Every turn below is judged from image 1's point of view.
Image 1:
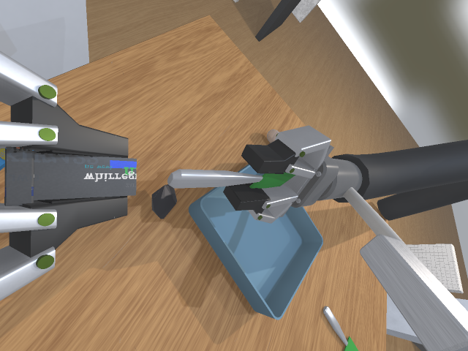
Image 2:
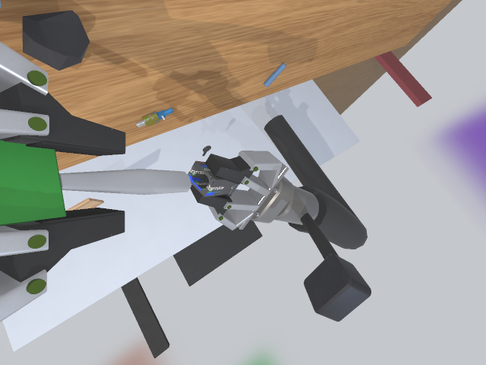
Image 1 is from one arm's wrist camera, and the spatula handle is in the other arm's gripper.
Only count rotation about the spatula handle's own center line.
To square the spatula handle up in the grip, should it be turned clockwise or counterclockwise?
Counterclockwise
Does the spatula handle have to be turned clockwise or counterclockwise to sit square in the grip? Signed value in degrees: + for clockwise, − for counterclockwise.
-19.8
